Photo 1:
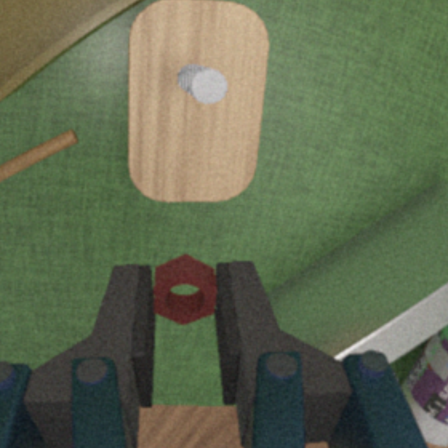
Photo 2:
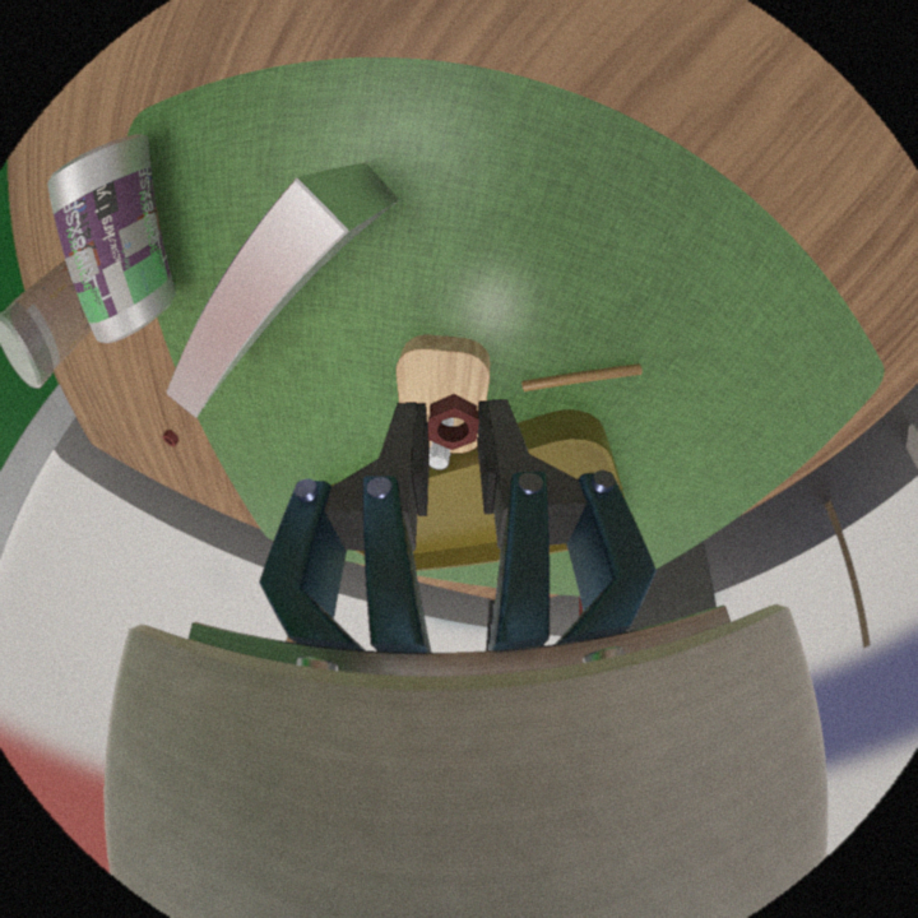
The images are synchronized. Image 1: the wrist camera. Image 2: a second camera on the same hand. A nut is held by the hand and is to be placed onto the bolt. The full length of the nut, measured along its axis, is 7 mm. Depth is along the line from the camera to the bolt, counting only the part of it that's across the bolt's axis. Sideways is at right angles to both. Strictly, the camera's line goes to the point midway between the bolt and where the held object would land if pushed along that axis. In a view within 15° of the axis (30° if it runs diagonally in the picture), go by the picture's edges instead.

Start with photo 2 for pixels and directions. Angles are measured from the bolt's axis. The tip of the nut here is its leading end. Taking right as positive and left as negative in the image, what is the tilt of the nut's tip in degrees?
-6°

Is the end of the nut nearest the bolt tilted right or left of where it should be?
left

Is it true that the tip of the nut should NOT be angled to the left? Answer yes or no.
yes

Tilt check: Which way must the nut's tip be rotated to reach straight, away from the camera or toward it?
The tip must be rotated 7° toward the camera.

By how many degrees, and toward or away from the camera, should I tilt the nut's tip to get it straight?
7 degrees, toward the camera.

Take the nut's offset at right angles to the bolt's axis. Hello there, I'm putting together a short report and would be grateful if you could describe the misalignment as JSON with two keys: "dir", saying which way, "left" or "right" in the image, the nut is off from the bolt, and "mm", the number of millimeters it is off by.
{"dir": "right", "mm": 2}

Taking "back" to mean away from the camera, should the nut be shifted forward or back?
back

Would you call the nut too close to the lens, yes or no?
Yes

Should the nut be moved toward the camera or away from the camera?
away from the camera
